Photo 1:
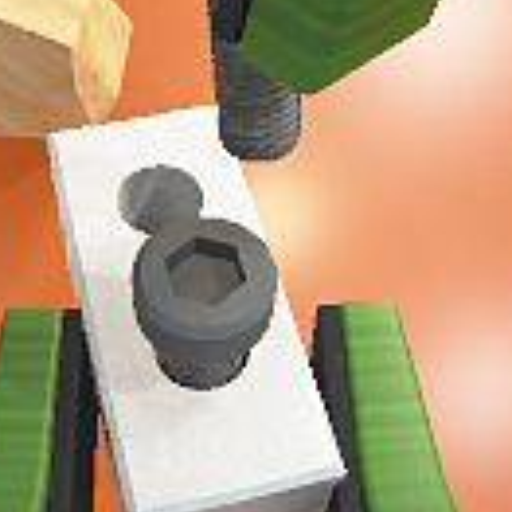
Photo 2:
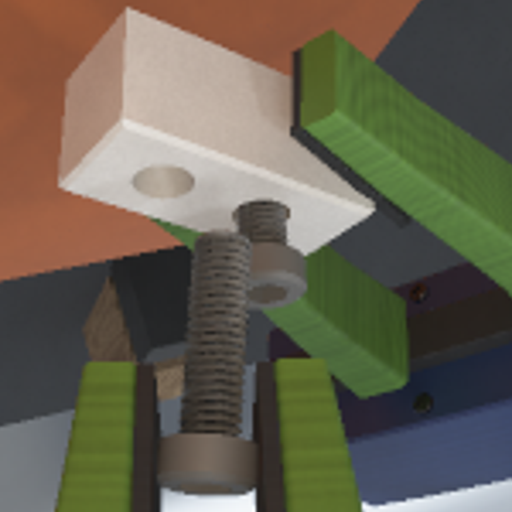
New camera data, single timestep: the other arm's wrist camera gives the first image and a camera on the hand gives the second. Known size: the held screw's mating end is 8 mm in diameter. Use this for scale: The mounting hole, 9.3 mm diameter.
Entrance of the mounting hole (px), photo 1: [159, 199]

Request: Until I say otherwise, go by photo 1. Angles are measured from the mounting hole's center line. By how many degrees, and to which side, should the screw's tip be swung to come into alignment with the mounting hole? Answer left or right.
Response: 5 degrees, left

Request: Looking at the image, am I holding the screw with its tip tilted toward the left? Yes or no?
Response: No
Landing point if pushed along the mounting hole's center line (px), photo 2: [220, 162]
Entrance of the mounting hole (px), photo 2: [163, 182]
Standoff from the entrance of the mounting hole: 13 mm
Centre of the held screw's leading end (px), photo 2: [223, 243]
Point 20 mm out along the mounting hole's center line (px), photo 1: [157, 67]
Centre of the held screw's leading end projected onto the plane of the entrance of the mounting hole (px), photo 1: [251, 214]

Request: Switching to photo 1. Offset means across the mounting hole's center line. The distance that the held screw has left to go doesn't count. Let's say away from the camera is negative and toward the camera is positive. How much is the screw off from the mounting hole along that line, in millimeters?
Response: +2 mm
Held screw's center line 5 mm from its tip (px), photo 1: [258, 96]
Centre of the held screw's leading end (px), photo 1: [259, 133]

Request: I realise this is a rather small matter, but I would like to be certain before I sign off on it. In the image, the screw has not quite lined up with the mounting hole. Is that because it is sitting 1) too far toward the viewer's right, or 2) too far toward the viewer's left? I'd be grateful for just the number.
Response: 1

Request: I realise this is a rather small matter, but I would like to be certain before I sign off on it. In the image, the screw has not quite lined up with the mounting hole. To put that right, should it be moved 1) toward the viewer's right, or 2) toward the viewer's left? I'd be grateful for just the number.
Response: 2
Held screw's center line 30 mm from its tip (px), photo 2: [207, 462]
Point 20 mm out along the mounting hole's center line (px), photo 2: [162, 306]
